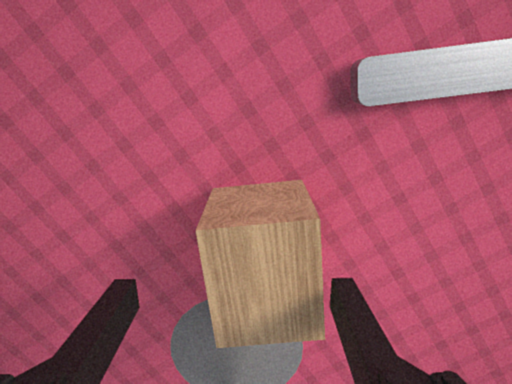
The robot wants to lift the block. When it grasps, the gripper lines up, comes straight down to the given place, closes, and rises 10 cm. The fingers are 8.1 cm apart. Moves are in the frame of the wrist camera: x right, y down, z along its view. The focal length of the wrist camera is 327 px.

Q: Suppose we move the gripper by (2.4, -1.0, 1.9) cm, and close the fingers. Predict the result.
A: It's held firmly, and lifts cleanly.
